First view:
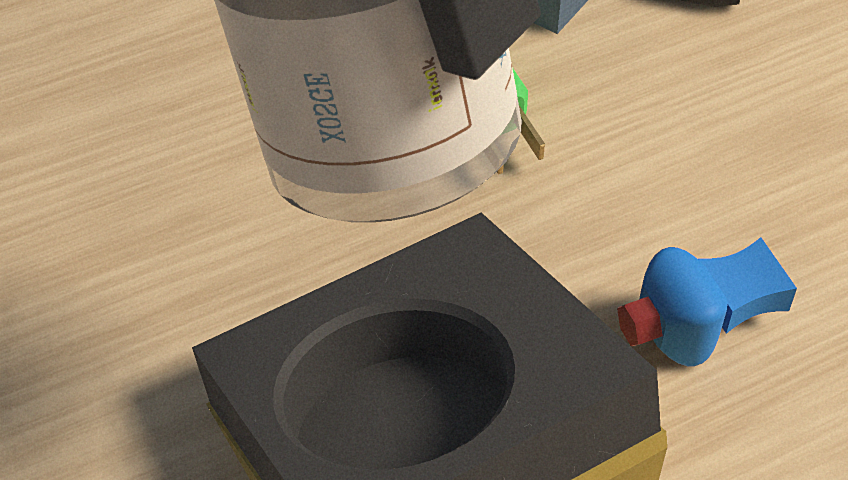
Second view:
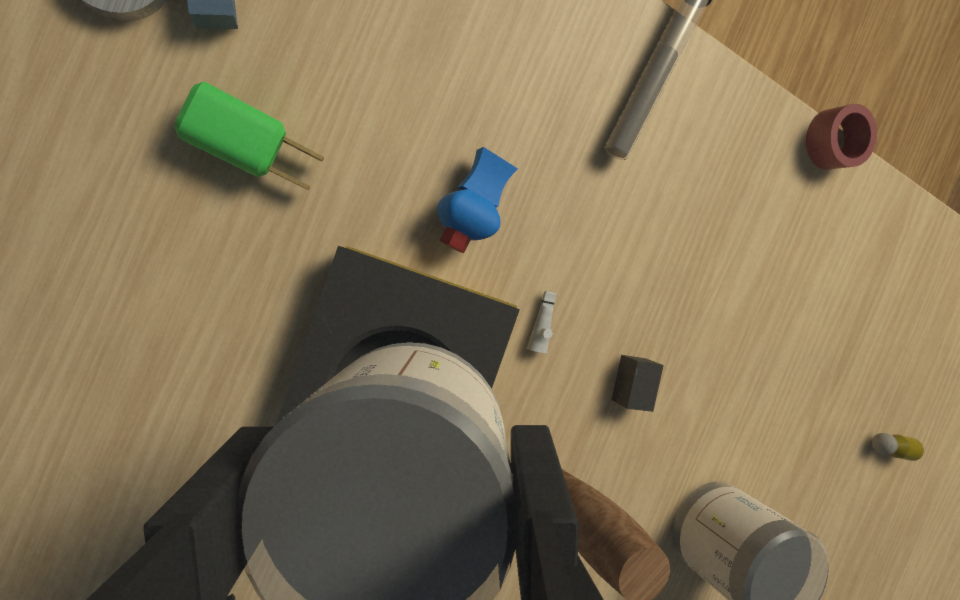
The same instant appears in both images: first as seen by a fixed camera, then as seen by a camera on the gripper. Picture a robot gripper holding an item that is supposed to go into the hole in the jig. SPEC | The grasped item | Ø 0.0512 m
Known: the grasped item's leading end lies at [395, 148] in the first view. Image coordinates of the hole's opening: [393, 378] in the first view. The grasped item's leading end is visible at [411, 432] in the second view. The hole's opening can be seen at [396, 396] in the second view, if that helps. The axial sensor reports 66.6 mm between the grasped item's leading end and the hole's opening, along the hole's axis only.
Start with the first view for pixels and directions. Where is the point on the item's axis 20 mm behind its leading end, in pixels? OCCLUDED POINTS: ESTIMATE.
[374, 63]
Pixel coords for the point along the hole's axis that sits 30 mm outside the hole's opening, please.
[371, 279]
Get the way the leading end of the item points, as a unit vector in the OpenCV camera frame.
[0.19, 0.77, 0.61]
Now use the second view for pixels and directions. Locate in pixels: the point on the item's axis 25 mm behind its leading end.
[399, 465]
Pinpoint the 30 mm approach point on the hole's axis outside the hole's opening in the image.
[386, 414]
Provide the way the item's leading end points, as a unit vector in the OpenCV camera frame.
[-0.01, -0.07, 1.00]
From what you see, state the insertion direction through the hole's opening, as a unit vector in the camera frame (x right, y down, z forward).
[-0.04, -0.03, 1.00]
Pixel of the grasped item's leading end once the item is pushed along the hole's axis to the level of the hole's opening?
[425, 387]
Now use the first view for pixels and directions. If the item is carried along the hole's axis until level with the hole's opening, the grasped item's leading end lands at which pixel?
[441, 388]
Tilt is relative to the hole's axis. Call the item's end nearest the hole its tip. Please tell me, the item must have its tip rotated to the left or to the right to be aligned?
To the left.
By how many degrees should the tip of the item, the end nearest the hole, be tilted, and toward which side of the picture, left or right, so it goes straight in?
3° to the left
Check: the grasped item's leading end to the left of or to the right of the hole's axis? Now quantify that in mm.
10.4 mm right
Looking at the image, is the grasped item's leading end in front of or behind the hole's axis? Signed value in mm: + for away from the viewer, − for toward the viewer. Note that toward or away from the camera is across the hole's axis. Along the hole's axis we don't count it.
-6.5
